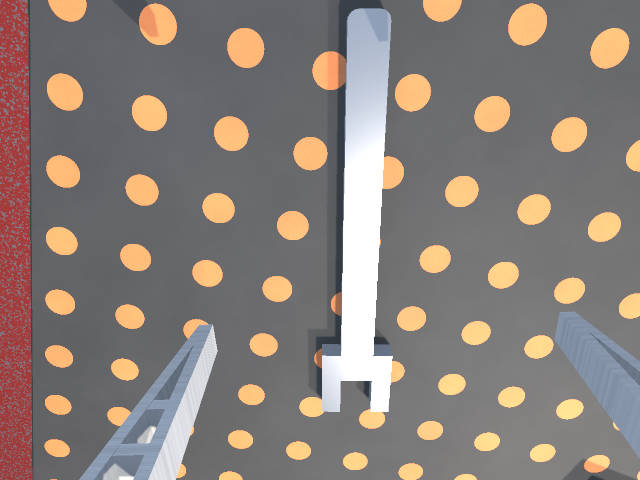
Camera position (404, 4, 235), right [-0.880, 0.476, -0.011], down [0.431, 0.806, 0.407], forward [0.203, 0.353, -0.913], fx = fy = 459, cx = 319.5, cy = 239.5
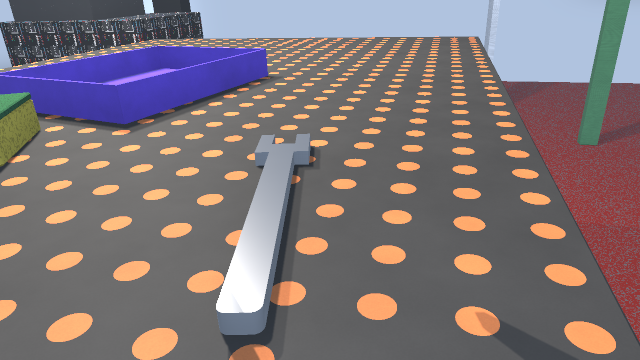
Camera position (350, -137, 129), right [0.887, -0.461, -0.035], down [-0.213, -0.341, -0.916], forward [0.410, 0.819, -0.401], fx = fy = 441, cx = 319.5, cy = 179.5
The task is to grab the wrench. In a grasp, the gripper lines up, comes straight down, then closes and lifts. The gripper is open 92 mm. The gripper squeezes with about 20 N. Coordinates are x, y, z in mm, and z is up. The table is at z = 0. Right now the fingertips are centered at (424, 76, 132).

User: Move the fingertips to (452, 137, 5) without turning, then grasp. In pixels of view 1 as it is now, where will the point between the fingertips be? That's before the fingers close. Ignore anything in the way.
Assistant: (359, 298)

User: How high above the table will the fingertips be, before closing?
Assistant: 5 mm

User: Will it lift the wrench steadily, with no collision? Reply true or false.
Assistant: true

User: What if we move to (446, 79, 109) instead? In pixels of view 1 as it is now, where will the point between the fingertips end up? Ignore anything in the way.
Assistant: (319, 322)

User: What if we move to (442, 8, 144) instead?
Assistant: (167, 149)

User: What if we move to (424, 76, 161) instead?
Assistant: (400, 413)
